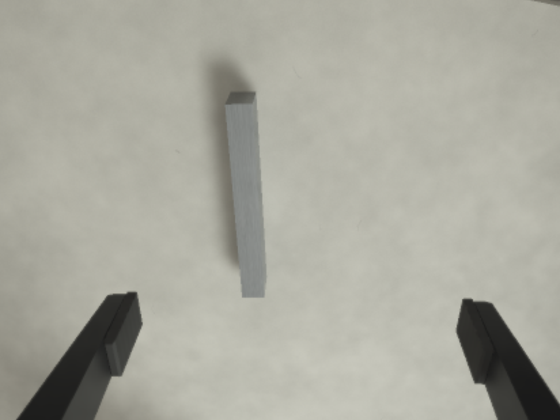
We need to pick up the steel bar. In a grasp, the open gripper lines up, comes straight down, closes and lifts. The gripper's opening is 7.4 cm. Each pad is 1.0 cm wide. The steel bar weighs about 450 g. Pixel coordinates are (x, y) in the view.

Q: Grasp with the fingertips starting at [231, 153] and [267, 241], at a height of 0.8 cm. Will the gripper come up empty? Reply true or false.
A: true
